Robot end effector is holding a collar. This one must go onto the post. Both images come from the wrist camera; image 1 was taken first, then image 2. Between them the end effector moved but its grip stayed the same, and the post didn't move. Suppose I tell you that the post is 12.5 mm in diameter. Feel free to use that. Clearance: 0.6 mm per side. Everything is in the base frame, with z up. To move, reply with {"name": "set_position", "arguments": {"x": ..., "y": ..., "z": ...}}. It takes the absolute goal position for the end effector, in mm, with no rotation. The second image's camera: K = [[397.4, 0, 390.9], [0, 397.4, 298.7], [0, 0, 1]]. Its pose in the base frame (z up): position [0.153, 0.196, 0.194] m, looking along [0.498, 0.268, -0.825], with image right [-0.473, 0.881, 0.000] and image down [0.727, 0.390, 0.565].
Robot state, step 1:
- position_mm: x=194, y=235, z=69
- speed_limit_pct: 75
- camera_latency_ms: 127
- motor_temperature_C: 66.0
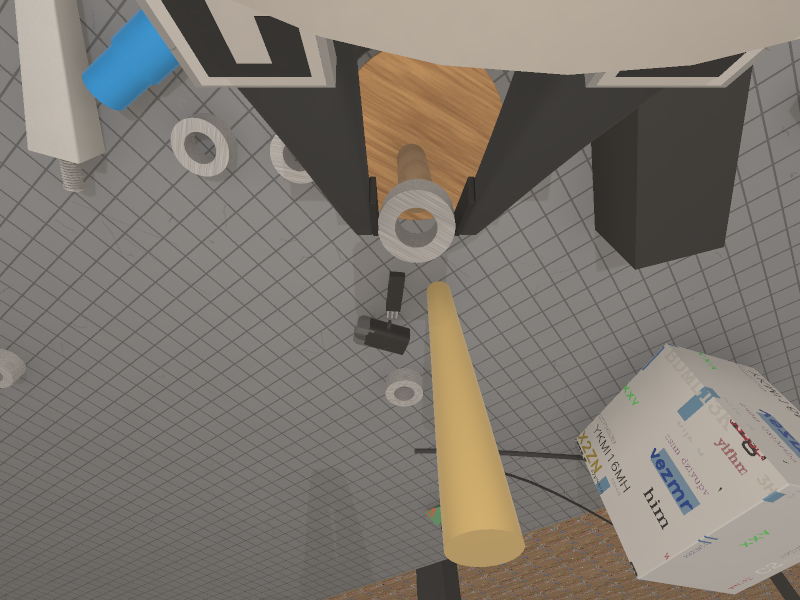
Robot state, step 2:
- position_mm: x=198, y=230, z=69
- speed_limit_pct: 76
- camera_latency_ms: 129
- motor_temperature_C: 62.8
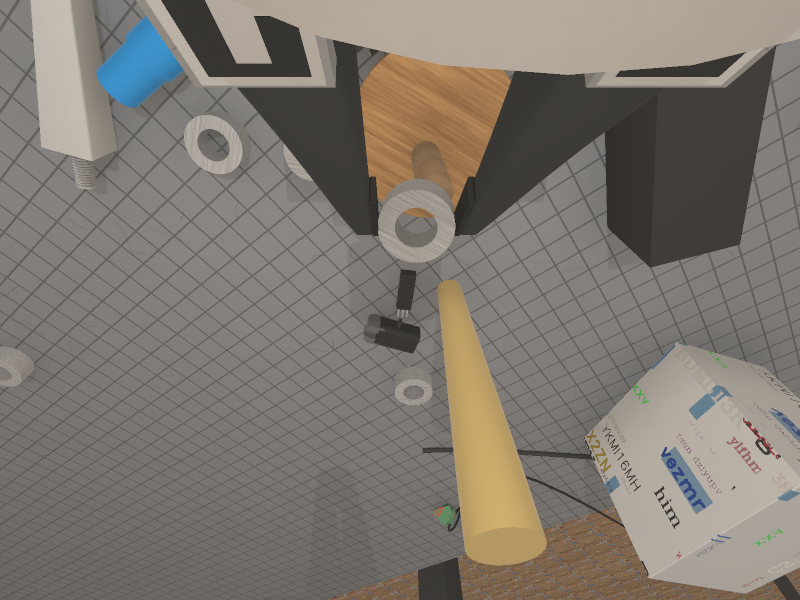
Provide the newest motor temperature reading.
62.8 C
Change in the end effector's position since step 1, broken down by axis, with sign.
x=4, y=-5, z=0
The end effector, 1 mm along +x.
{"name": "set_position", "arguments": {"x": 199, "y": 230, "z": 69}}
